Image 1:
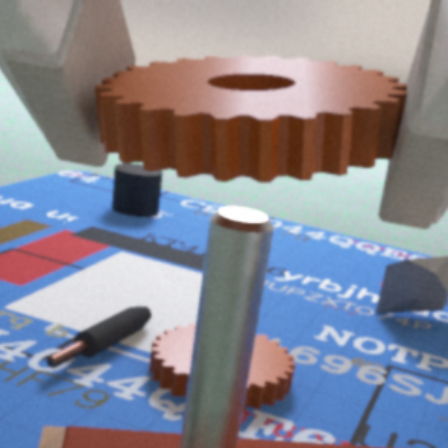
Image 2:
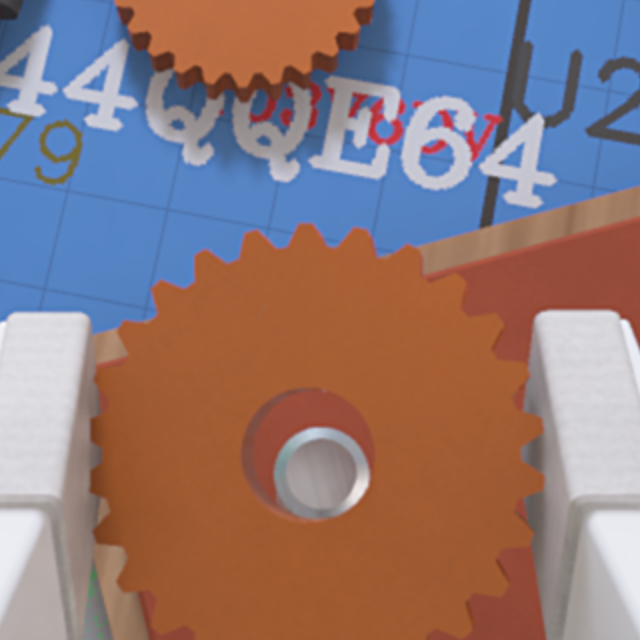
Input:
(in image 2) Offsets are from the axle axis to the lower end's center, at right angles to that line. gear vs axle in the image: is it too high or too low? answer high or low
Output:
high

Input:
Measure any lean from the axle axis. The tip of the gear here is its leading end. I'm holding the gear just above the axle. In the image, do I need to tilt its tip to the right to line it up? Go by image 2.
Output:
No

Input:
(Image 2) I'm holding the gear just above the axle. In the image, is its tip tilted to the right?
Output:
Yes

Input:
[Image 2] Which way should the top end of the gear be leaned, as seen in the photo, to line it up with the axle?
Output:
Right

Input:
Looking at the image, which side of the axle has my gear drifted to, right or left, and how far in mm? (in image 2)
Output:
Left, 0.8 mm

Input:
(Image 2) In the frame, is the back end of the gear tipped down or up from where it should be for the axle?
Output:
down

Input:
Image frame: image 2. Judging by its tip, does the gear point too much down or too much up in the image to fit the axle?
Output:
up

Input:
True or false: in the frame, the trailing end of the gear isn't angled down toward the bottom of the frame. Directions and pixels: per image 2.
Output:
False
